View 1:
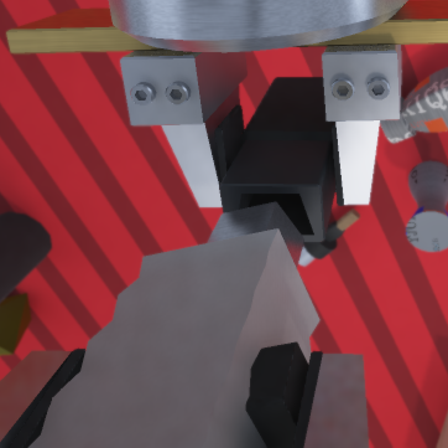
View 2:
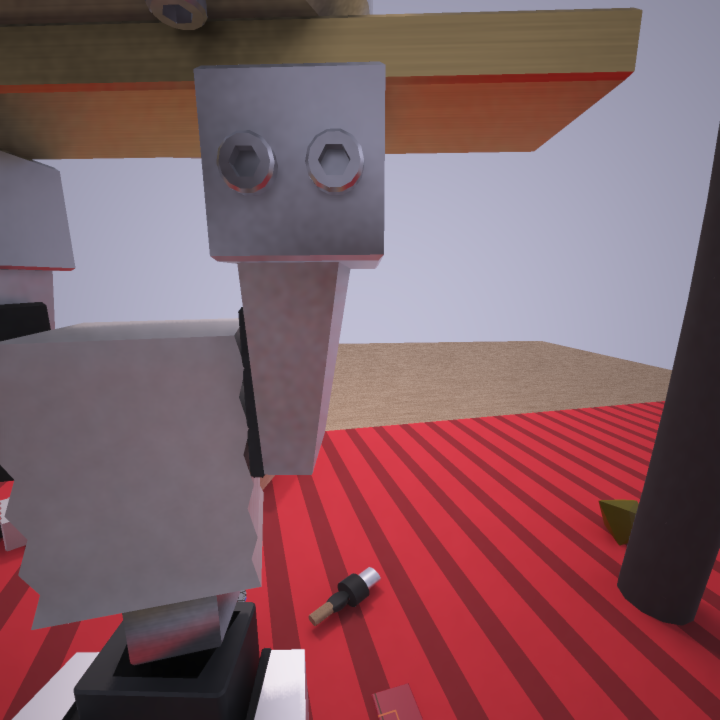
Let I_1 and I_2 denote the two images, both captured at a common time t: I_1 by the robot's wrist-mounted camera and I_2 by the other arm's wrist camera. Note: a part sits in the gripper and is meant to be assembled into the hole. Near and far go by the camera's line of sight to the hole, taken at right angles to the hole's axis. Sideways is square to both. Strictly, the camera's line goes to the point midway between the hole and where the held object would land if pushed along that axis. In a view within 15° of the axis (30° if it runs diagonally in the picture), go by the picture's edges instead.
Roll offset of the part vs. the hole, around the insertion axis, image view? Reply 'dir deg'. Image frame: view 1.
ccw 15
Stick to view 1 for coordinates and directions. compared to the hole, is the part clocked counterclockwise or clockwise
counterclockwise
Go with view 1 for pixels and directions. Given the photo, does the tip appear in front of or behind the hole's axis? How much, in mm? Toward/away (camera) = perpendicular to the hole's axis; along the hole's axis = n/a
Behind, 1.0 mm
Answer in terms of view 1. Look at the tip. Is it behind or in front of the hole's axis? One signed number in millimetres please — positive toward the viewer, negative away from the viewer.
-1.0
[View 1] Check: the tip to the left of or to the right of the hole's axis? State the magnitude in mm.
Left, 2.1 mm
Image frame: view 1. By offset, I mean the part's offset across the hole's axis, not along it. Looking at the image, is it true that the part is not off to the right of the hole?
Yes
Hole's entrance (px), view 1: (272, 214)
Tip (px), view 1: (259, 225)
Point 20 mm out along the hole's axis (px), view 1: (244, 290)
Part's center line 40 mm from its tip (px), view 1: (177, 432)
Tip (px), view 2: (185, 624)
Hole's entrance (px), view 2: (174, 640)
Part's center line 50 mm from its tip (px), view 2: (150, 345)
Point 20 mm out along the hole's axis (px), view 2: (161, 542)
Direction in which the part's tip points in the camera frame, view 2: [0.01, 0.98, 0.21]
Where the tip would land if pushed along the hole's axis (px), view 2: (187, 640)
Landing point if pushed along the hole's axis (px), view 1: (263, 215)
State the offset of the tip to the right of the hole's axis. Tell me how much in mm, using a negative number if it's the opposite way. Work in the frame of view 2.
+2.0
